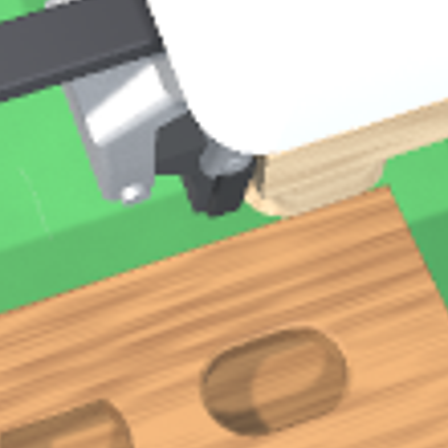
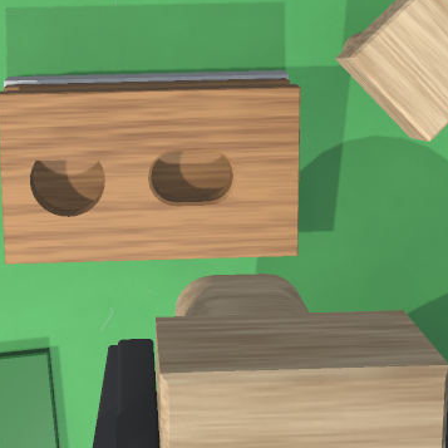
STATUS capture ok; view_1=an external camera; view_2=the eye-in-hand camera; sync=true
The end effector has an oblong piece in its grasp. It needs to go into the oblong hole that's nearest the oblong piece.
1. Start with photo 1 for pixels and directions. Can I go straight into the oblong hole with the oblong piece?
Yes. It's lined up and straight, so push it straight in.
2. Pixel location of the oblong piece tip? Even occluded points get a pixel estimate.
[309, 166]
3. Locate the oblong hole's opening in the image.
[276, 377]
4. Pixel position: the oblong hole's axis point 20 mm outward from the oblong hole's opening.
[283, 333]
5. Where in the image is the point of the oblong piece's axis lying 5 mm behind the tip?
[312, 152]
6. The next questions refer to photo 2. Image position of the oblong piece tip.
[238, 308]
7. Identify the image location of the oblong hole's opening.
[192, 177]
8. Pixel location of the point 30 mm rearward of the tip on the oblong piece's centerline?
[272, 410]
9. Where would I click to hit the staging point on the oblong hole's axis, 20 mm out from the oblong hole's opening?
[199, 197]
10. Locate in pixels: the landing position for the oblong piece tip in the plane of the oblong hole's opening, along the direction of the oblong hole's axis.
[192, 177]
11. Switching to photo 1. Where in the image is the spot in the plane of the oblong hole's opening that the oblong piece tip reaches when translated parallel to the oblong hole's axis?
[276, 377]
